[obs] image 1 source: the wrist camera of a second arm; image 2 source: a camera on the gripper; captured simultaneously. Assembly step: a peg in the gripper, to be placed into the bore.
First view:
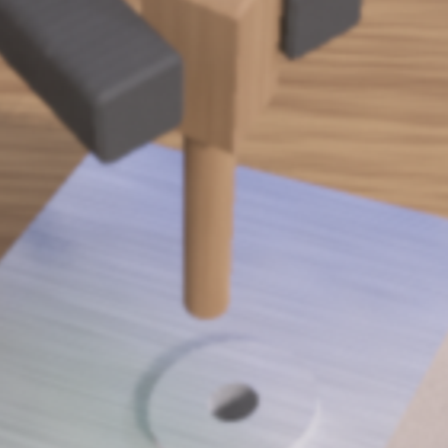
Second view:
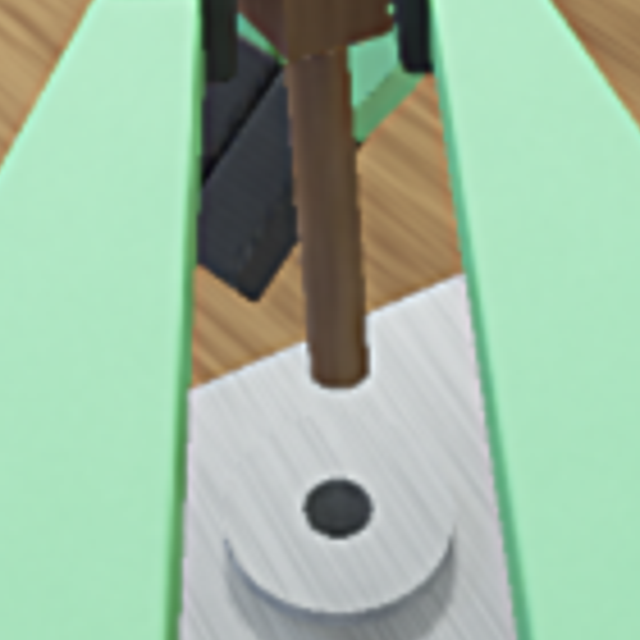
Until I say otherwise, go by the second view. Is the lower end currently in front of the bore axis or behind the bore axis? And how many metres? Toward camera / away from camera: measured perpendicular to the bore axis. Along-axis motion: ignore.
in front, 0.0001 m

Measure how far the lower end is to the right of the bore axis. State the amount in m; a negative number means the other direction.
+0.0008

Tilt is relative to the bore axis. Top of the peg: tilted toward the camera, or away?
Away

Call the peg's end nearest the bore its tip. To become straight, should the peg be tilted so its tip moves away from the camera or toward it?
It should be tilted so its tip moves away from the camera.
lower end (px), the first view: (206, 302)
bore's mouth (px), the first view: (233, 402)
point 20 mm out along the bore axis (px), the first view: (208, 278)
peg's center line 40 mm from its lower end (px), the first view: (212, 39)
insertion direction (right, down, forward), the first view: [0.02, 0.66, 0.75]
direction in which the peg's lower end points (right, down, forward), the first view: [-0.16, 0.51, 0.84]
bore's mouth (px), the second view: (338, 508)
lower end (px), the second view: (340, 374)
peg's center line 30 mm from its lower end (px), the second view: (316, 43)
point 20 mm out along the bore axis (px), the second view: (327, 348)
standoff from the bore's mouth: 0.0169 m
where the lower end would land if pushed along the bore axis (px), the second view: (348, 508)
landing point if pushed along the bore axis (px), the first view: (227, 405)

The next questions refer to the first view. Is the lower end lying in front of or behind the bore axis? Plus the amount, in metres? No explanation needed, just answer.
in front, 0.0003 m
